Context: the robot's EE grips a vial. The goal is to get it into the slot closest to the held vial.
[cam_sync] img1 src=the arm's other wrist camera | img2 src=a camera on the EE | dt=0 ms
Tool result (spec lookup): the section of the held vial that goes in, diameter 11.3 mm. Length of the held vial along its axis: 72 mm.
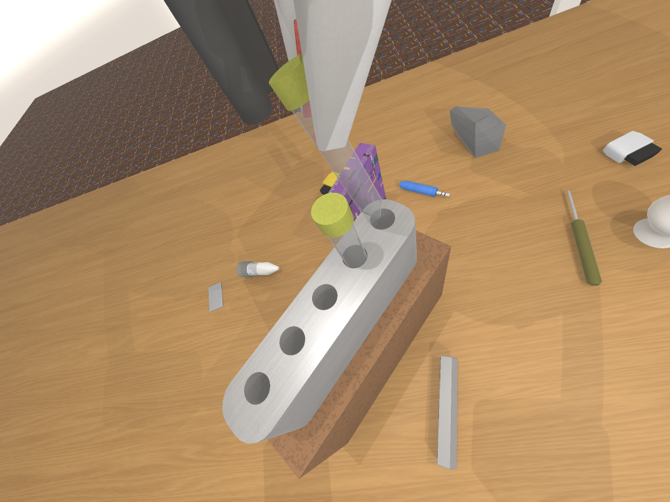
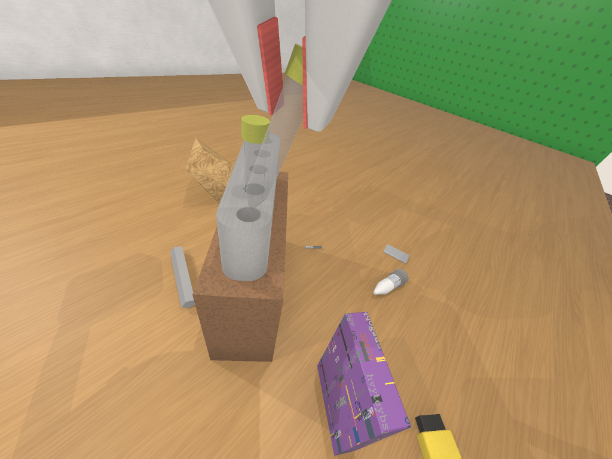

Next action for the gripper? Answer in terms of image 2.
Swing the vial's tail end 16° left, pivoting on its tip. Move the vial 1 mm left and 1 mm toward the camera. Then push it straight in.

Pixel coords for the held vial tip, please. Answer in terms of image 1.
(377, 216)

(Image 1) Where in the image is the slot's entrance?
(382, 218)

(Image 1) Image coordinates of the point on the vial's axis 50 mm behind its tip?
(324, 129)

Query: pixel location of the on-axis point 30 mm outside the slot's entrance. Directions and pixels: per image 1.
(372, 178)

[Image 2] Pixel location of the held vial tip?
(251, 207)

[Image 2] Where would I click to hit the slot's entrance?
(248, 214)

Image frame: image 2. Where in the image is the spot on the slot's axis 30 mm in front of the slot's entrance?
(248, 161)

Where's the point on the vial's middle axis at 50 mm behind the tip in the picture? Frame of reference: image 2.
(288, 115)

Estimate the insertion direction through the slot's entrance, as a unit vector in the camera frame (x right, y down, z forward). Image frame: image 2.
[-0.16, 0.73, 0.66]

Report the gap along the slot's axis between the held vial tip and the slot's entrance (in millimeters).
3 mm

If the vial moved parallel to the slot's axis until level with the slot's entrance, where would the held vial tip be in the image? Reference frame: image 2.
(251, 212)

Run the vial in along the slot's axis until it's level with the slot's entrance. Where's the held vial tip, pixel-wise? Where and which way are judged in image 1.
(378, 220)

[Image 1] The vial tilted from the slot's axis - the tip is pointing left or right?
Right
